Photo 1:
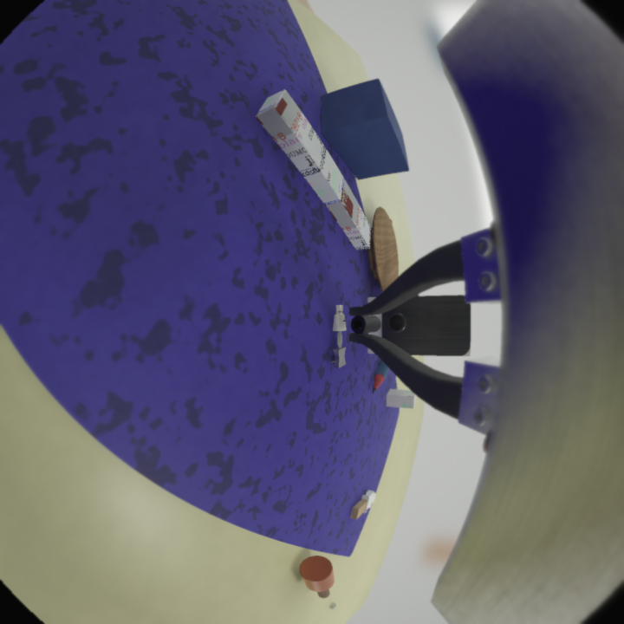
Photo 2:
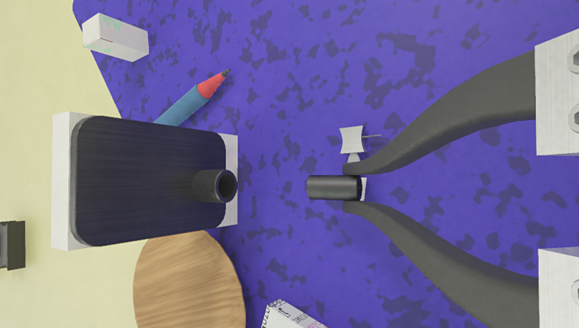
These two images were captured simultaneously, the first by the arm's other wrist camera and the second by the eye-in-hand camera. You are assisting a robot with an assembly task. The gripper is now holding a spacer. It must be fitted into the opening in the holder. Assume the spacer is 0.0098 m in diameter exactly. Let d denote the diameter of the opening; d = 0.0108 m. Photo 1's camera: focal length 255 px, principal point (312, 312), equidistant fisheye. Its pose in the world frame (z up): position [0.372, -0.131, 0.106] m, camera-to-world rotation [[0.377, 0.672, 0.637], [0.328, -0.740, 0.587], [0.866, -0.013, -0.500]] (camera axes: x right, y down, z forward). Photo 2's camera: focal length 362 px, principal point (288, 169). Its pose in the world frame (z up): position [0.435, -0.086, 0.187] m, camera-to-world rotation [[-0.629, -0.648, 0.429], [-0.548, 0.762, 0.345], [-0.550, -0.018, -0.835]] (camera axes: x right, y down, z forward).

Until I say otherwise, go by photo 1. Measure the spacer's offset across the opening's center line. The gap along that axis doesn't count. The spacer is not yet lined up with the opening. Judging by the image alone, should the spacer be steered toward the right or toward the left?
Toward the right
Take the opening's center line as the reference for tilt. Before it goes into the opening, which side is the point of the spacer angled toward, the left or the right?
It's angled toward the right.
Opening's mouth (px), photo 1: (396, 322)
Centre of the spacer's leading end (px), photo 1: (373, 324)
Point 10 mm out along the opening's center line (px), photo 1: (393, 323)
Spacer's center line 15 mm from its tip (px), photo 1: (361, 324)
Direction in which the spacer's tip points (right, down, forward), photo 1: [0.64, 0.02, 0.77]
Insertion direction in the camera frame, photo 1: [0.50, 0.02, 0.87]
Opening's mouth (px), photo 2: (226, 186)
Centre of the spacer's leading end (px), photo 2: (311, 187)
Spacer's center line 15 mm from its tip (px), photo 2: (348, 187)
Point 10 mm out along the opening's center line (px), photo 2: (244, 186)
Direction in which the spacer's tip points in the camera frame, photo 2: [-0.92, 0.01, 0.40]
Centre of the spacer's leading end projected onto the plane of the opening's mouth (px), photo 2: (236, 186)
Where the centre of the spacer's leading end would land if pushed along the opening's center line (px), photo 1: (388, 322)
